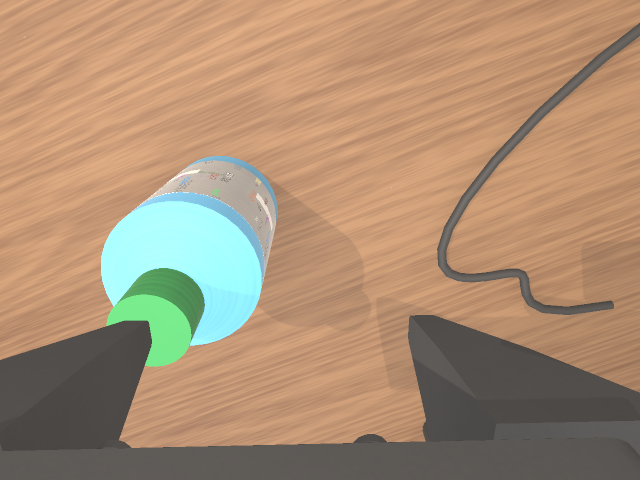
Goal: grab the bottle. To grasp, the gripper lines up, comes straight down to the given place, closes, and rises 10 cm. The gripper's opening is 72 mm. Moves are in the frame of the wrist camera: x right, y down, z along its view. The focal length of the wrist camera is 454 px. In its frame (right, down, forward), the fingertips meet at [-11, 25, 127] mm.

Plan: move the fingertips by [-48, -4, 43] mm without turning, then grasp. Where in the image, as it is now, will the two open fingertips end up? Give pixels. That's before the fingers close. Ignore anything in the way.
[63, 297] and [257, 294]

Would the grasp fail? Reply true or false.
false

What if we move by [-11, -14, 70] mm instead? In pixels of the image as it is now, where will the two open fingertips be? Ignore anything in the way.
[185, 266] and [352, 263]

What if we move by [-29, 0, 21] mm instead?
[83, 317] and [306, 313]

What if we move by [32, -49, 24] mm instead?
[273, 168] and [489, 165]

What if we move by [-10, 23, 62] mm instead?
[181, 358] and [354, 354]
